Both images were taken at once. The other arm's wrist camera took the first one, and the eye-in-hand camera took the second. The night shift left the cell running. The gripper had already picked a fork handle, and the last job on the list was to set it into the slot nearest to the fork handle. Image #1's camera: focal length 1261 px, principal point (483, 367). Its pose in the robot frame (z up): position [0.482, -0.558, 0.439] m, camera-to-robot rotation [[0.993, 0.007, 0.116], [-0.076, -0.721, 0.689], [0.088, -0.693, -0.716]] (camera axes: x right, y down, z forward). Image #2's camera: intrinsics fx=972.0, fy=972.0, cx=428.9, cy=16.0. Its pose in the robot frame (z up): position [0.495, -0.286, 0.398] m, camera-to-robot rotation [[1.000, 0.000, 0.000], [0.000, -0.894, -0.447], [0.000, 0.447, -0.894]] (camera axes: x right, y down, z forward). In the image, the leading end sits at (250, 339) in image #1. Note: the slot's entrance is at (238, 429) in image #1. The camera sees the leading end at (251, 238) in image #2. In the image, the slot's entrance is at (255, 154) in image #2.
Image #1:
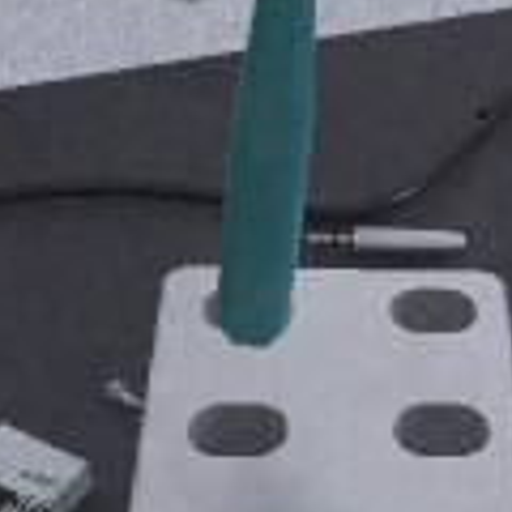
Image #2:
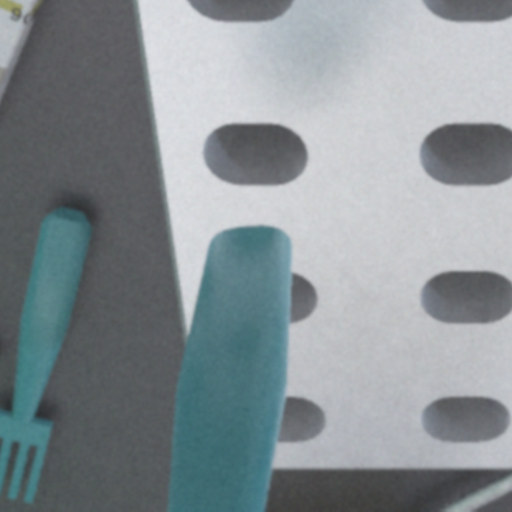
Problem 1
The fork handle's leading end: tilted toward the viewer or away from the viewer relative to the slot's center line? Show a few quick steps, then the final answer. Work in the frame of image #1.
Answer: If it were straight, the fork handle would be seen about 45° from end-on
It's seen about 58° from end-on
Its tail end leans 58 - 45 = 13° away from the viewer, so its leading end points toward the viewer
Final answer: Toward
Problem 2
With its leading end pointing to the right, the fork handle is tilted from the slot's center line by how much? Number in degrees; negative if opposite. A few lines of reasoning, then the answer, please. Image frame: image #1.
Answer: Leading end at (250, 339)
50 mm back along its center line: (277, 83)
If it were straight, that would be at (236, 114)
The difference has a component of 44.4 px to the right
At about 6.3 px/mm, that's 44.4 / 6.3 = 7.0 mm
Its tail end leans asin(7.0 / 50) = 8° that way, so its leading end points to the left
Final answer: -8
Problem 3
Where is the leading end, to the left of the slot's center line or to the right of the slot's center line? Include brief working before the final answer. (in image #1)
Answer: Leading end at (250, 339), slot at (238, 429)
Gap along the axis ≈ 24.7 mm
Pushed straight in, it lands at (255, 427)
Its miss has a component of 17.5 px to the right
Scale that way ≈ 5.11 px/mm
Offset = 17.5 / 5.11 = 3.4 mm
Final answer: Right
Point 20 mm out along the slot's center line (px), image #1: (232, 359)
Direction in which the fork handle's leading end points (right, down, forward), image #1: [-0.18, 0.83, 0.52]
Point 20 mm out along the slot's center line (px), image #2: (236, 222)
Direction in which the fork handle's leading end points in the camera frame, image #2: [-0.12, -0.23, 0.97]
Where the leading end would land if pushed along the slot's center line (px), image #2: (273, 152)
